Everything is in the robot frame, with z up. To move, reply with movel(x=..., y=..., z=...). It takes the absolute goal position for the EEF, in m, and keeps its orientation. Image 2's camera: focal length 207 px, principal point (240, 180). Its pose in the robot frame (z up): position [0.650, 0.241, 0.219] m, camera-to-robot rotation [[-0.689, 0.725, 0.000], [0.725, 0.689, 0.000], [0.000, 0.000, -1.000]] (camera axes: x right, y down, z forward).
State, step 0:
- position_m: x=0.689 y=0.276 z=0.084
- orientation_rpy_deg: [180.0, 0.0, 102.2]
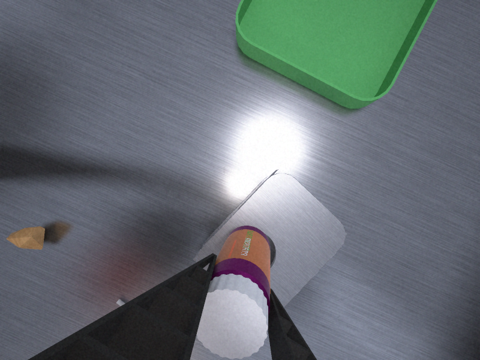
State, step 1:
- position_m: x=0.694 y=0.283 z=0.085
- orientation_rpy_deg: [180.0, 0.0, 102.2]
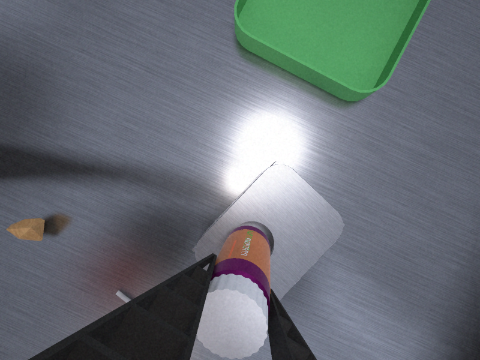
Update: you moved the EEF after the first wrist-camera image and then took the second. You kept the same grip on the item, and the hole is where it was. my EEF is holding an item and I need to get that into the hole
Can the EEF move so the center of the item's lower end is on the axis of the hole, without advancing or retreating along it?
movel(x=0.693, y=0.288, z=0.085)
